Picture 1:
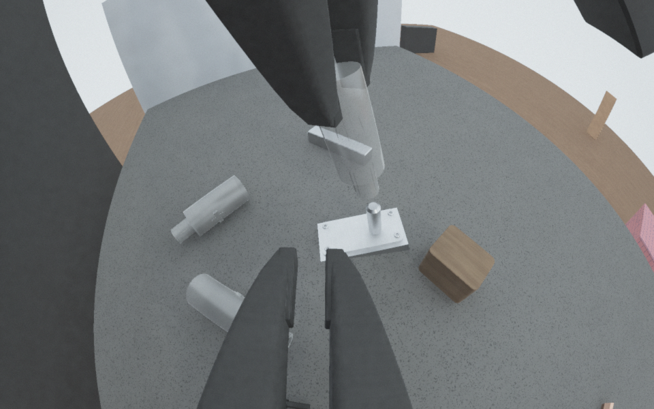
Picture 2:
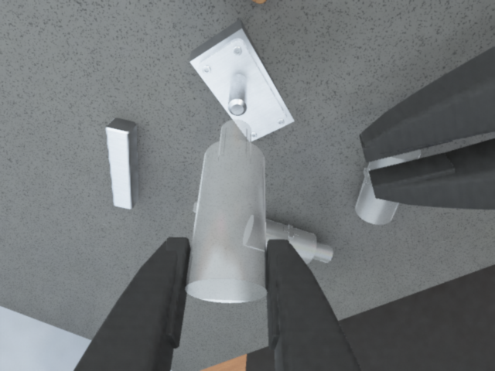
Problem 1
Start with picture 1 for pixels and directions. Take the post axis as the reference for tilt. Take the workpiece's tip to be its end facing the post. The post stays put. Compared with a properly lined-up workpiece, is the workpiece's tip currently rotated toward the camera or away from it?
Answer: The tip is rotated 4° toward the camera.
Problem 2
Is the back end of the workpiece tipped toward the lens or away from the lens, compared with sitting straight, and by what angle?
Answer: Away from the lens, 4°
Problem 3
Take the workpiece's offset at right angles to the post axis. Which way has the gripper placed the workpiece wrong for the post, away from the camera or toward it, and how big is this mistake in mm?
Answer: Away from the camera, 1.5 mm.
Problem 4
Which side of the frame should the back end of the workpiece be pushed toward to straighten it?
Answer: Right
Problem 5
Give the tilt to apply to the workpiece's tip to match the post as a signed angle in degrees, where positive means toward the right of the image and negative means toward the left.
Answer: -6°
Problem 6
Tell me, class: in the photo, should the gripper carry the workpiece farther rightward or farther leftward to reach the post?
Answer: It should carry it farther rightward.
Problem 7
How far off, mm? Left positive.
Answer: 2.9 mm
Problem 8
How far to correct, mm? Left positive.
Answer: -2.9 mm
